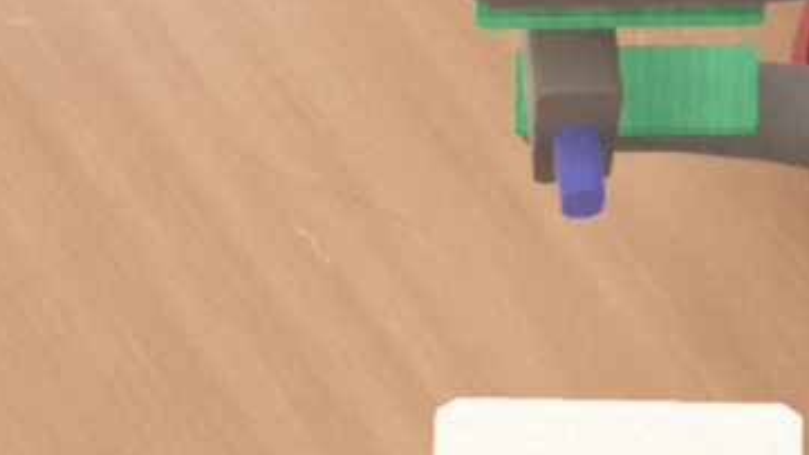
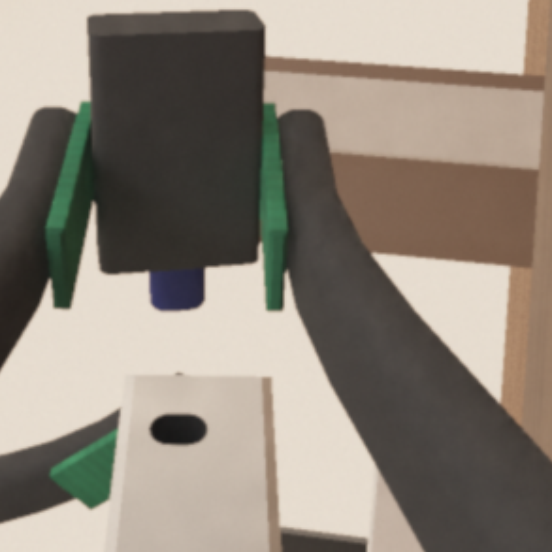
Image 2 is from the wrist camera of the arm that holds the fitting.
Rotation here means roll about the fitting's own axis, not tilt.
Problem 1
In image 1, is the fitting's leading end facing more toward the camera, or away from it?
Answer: Toward

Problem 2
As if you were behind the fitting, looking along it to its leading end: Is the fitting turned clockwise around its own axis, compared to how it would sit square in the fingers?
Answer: No

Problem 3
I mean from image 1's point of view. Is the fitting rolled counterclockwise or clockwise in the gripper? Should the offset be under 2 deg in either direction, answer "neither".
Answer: Clockwise
